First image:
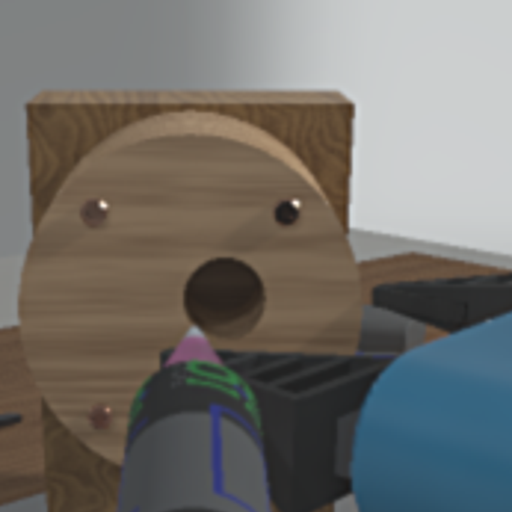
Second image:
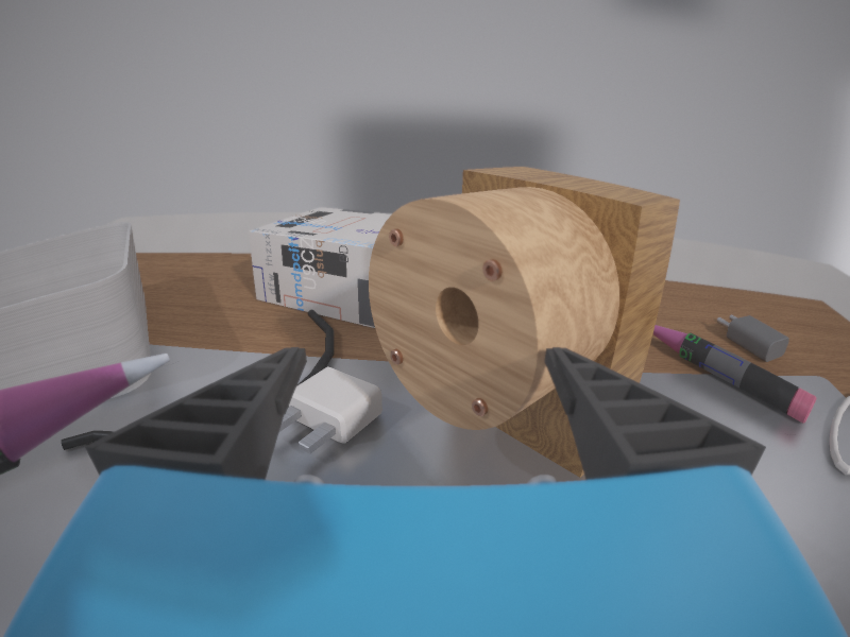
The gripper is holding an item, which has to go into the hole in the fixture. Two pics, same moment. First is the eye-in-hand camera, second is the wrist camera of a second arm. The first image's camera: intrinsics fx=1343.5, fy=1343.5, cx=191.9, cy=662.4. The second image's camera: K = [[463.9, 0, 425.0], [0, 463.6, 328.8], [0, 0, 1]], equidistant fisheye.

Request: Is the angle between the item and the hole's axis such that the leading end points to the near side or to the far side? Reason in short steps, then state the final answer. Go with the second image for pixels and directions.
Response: If it were straight, the item would be seen about 84° from end-on
It's seen about 85° from end-on
Its back end leans 85 - 84 = 1° to the far side, so its leading end points to the near side
Answer: near side
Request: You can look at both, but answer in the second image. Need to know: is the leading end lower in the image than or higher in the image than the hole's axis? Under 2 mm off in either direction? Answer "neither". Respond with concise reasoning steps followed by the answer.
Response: Leading end at (168, 357), hole at (456, 316)
Gap along the axis ≈ 83.3 mm
Pushed straight in, it lands at (442, 272)
Its miss has a component of 46.3 px toward the top of the picture
Scale that way ≈ 3.24 px/mm
Offset = 46.3 / 3.24 = 14.3 mm
Answer: higher
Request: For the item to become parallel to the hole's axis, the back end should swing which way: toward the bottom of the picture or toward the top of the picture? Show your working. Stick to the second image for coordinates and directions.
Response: Leading end at (168, 357)
30 mm back along its center line: (49, 406)
If it were straight, that would be at (46, 399)
The difference has a component of 6.9 px toward the bottom of the picture
At about 4.76 px/mm, that's 6.9 / 4.76 = 1.4 mm
Its back end leans asin(1.4 / 30) = 3° that way, so its leading end points toward the top of the picture
Answer: up
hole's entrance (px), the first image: (224, 299)
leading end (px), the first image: (194, 332)
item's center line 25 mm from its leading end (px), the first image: (194, 381)
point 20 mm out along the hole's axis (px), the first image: (226, 320)
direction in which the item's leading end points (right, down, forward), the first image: [0.00, -0.51, 0.86]
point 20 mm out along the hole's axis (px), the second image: (406, 335)
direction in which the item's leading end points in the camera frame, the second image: [0.75, -0.33, 0.58]
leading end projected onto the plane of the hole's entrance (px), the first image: (193, 242)
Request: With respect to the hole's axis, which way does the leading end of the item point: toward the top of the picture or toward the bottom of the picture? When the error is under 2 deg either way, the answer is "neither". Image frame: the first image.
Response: up
